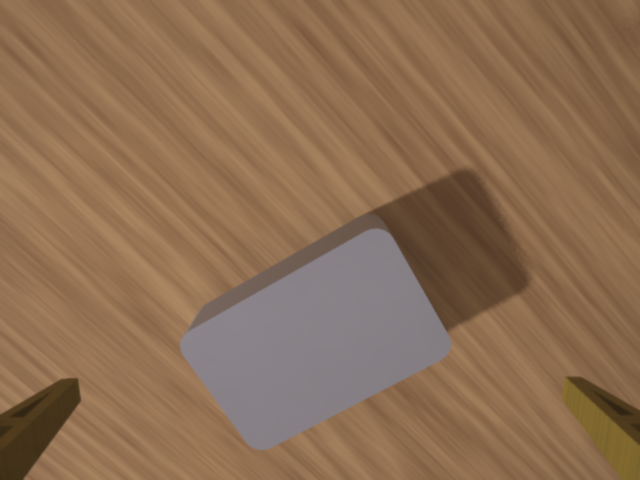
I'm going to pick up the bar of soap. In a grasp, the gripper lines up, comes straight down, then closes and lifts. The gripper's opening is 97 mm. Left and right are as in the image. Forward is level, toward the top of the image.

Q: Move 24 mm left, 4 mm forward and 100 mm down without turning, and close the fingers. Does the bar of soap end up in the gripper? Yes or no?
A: No

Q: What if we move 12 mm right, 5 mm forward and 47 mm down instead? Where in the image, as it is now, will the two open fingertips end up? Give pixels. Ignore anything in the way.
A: (196, 285) and (531, 284)

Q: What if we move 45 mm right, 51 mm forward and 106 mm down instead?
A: (310, 120) and (564, 119)

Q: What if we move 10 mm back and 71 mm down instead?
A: (180, 304) and (461, 303)

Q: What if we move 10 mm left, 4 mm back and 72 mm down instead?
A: (149, 286) and (431, 285)

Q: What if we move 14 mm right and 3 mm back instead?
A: (150, 403) and (630, 401)

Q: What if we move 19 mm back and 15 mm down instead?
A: (118, 427) and (524, 425)

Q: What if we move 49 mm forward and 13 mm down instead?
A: (81, 137) and (561, 135)
